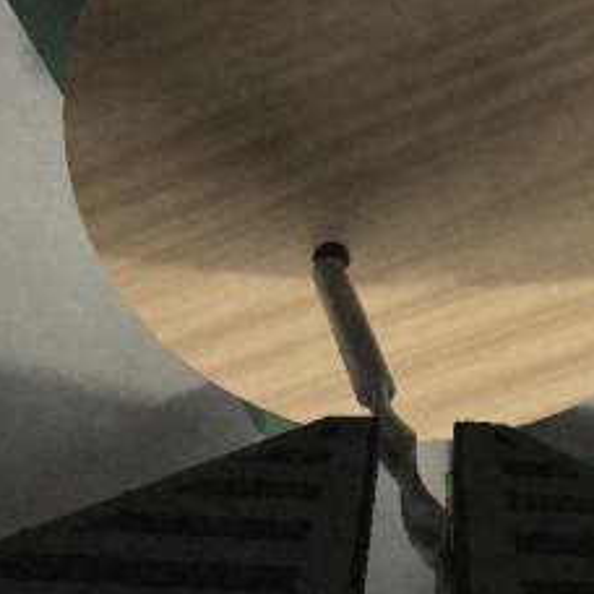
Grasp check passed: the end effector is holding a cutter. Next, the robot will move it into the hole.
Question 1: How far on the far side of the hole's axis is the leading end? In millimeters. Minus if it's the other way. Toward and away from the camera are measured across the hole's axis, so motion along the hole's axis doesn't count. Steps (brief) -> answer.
Leading end at (327, 269), hole at (331, 258)
Gap along the axis ≈ 2.6 mm
Pushed straight in, it lands at (328, 259)
Its miss has a component of 1.3 px farther from the camera
Scale that way ≈ 6.42 px/mm
Offset = 1.3 / 6.42 = 0.2 mm
So: 0.2

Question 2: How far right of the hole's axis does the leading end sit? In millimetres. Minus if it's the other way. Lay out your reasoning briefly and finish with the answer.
Leading end at (327, 269), hole at (331, 258)
Gap along the axis ≈ 2.6 mm
Pushed straight in, it lands at (328, 259)
Its miss has a component of 3.4 px left
Scale that way ≈ 7.37 px/mm
Offset = 3.4 / 7.37 = 0.5 mm
So: -0.5

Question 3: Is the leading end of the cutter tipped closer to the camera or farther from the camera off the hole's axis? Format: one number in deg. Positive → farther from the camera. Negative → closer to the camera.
-2

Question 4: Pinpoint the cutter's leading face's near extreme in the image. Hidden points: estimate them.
(328, 257)

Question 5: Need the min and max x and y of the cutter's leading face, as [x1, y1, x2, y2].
[313, 257, 340, 280]

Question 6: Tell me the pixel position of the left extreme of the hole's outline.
(312, 256)

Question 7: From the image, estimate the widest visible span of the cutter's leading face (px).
28

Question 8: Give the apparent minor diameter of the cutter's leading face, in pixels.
22

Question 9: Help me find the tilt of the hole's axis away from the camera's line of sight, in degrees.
29

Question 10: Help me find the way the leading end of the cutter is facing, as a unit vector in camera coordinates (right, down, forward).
[-0.27, -0.48, 0.84]

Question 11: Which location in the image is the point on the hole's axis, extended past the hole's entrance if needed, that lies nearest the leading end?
(330, 268)

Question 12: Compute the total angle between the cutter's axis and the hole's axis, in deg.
15
